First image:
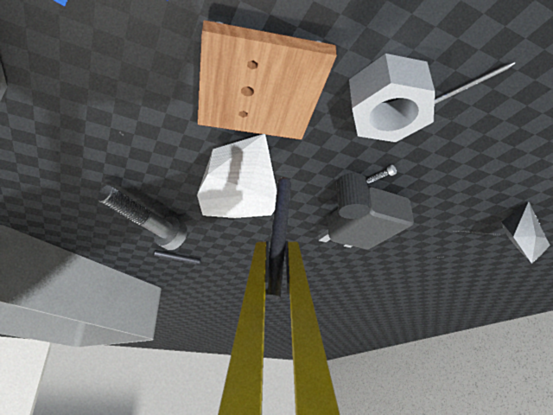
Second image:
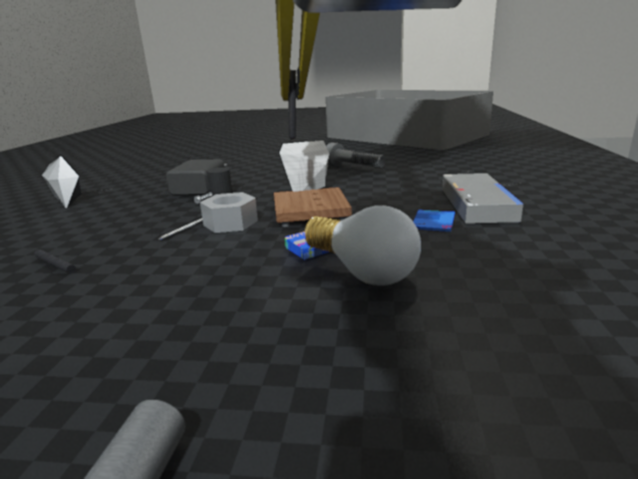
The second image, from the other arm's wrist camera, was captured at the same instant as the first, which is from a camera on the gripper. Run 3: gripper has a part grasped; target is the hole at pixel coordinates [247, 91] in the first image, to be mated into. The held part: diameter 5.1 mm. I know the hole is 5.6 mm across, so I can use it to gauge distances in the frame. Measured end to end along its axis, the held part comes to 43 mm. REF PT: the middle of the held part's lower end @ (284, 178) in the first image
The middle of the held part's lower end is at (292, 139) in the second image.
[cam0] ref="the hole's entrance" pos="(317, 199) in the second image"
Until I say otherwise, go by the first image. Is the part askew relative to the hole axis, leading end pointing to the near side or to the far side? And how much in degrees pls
2 degrees to the near side
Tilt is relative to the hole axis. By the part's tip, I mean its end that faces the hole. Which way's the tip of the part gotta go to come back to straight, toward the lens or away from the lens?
Away
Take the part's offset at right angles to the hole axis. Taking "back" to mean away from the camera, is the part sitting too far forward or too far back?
too far forward
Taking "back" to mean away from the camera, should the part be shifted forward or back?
back
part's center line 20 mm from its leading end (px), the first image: (279, 229)
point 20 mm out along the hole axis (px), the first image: (245, 128)
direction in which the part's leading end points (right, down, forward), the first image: [0.10, -0.89, 0.45]
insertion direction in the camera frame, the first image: [0.01, -0.87, 0.49]
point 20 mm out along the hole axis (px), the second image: (315, 171)
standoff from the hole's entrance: 43 mm
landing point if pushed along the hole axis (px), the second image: (296, 202)
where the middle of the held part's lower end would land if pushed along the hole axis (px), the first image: (284, 90)
